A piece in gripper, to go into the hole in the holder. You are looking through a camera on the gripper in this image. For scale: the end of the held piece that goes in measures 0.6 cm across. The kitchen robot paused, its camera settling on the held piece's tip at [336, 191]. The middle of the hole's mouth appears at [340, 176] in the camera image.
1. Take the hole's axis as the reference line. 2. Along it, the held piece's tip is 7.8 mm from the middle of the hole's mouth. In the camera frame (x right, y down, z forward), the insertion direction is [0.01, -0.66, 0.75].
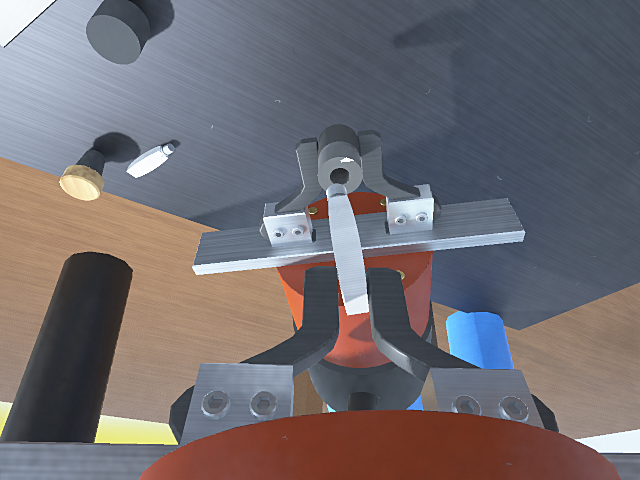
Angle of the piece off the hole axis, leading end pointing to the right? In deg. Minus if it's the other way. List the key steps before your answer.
Leading end at [336, 191]
30 mm back along its center line: [350, 266]
If it were straight, that would be at [339, 260]
The difference has a component of 10.7 px to the right
At about 4.04 px/mm, that's 10.7 / 4.04 = 2.6 mm
Its tail end leans asin(2.6 / 30) = 5° that way, so its leading end points to the left
Final answer: -5
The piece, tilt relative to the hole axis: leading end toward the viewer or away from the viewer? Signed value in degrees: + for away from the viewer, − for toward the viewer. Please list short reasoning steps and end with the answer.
Leading end at [336, 191]
30 mm back along its center line: [350, 266]
If it were straight, that would be at [339, 260]
The difference has a component of 6.8 px away from the viewer
At about 2.88 px/mm, that's 6.8 / 2.88 = 2.4 mm
Its tail end leans asin(2.4 / 30) = 5° that way, so its leading end points toward the viewer
Final answer: -5
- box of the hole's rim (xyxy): [330, 168, 350, 185]
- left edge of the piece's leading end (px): [326, 192]
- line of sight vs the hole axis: 33°
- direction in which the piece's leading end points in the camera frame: [-0.09, -0.71, 0.70]
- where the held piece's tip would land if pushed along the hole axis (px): [335, 176]
